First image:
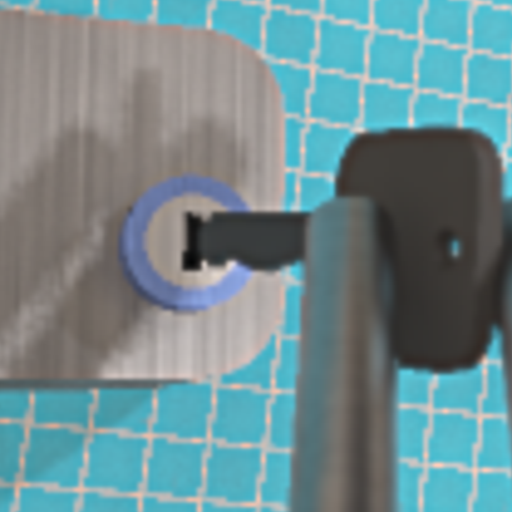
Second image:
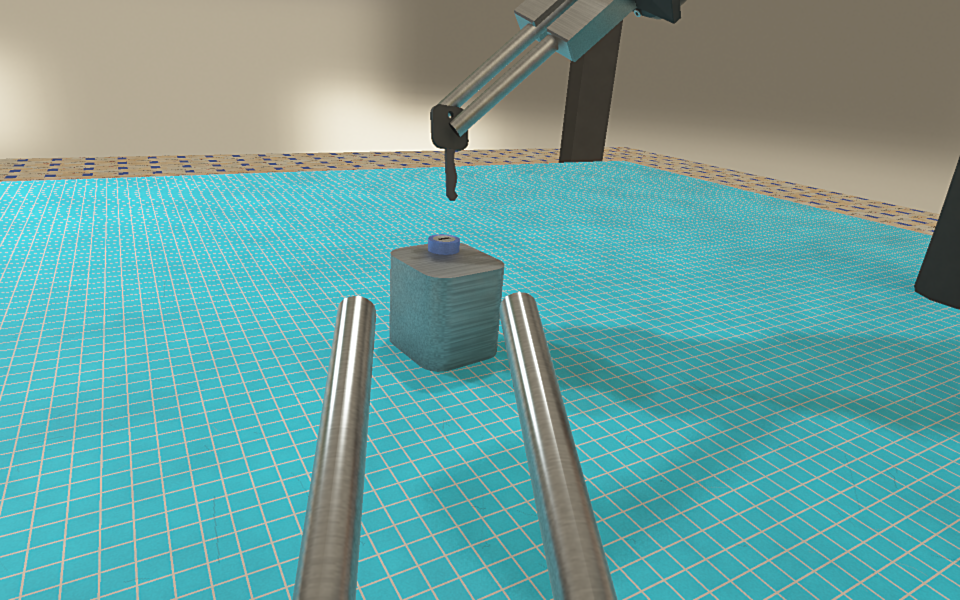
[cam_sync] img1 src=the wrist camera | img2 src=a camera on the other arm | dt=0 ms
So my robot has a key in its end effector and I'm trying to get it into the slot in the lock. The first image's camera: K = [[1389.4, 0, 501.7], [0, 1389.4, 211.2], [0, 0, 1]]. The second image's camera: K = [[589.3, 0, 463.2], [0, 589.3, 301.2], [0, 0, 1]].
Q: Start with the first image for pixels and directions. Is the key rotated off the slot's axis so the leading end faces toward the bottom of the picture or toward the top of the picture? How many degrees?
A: Up, 7°
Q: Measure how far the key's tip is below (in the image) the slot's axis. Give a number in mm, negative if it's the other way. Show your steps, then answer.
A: Leading end at [206, 240], slot at [193, 241]
Gap along the axis ≈ 22.8 mm
Pushed straight in, it lands at [175, 261]
Its miss has a component of 20.5 px toward the bottom of the picture
Scale that way ≈ 7.1 px/mm
Offset = 20.5 / 7.1 = 2.9 mm
Answer: +2.9
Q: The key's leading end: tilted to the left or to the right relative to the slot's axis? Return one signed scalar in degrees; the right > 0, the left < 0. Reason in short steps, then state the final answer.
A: Leading end at [206, 240]
50 mm back along its center line: [464, 249]
If it were straight, that would be at [307, 171]
The difference has a component of 168.9 px to the right
At about 10.15 px/mm, that's 168.9 / 10.15 = 16.6 mm
Its tail end leans asin(16.6 / 50) = 19° that way, so its leading end points to the left
Answer: -19
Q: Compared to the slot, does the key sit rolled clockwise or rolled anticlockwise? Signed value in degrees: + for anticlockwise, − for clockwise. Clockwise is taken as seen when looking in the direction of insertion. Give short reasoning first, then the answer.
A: Across its leading end, its midline runs from [205, 249] to [206, 231]
Matched to the slot, that would run from [205, 249] to [206, 231]
So it's rolled about 0°
Answer: 0
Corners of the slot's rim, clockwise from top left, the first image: [184, 212], [203, 213], [202, 270], [182, 269]
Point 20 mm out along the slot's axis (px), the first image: [221, 221]
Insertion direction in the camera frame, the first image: [-0.38, 0.15, 0.91]
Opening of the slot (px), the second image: [444, 238]
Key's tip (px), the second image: [452, 200]
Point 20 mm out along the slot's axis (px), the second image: [445, 205]
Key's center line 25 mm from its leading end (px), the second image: [450, 157]
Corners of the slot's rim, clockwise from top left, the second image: [437, 238], [448, 237], [451, 238], [439, 240]
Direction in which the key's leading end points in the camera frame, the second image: [0.04, 1.00, 0.04]
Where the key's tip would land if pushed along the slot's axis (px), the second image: [450, 239]
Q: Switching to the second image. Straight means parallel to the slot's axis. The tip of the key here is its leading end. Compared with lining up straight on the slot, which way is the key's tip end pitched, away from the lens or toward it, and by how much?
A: Toward the lens, 20°
